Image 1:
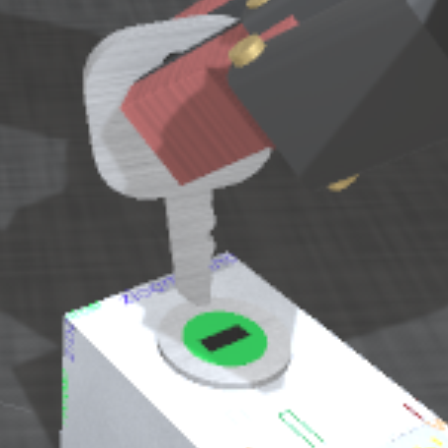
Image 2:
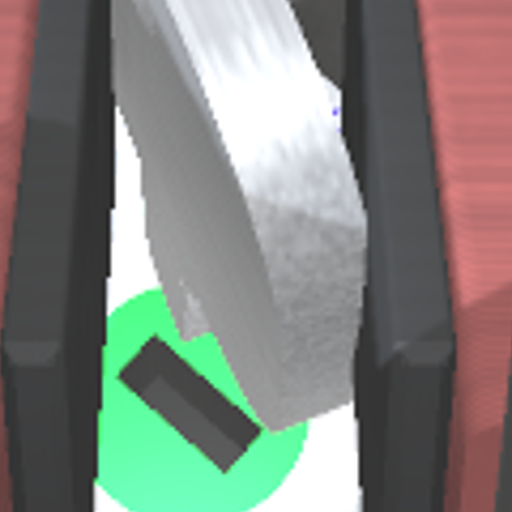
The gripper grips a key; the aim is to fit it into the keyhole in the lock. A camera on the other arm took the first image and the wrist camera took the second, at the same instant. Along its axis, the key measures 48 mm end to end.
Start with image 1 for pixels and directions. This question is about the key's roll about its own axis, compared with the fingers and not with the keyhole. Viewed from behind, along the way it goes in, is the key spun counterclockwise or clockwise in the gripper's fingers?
counterclockwise

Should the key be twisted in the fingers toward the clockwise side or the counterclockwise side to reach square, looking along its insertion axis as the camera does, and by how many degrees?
the clockwise side, 22 degrees

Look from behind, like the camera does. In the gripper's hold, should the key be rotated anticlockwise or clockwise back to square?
It should be rotated clockwise by 22 degrees.

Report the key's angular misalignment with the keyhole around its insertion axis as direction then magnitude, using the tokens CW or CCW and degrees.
CW 27

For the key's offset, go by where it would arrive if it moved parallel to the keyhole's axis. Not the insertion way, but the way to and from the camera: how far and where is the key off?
1 mm too far from the camera

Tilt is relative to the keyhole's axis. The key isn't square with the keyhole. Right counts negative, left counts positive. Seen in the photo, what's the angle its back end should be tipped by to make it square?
-9°

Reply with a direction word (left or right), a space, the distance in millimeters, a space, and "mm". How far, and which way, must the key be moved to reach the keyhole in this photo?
right 4 mm

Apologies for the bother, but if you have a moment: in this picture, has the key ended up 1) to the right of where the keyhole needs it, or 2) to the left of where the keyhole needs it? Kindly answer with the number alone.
2
